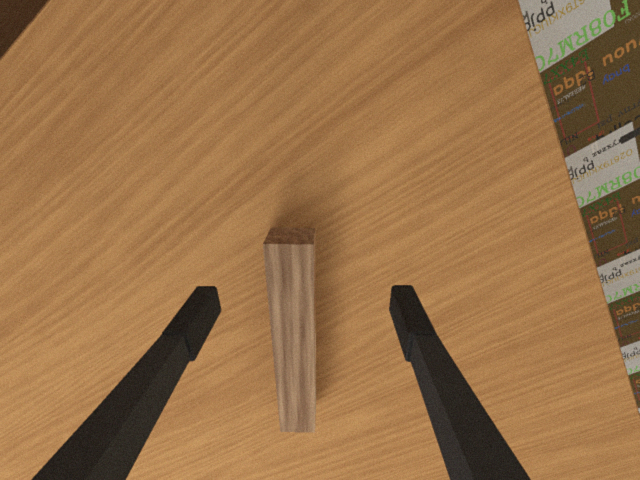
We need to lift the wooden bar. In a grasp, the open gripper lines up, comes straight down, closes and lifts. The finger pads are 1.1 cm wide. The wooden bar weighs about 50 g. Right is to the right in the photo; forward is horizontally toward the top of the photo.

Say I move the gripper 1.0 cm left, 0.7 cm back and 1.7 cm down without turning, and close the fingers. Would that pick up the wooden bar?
No
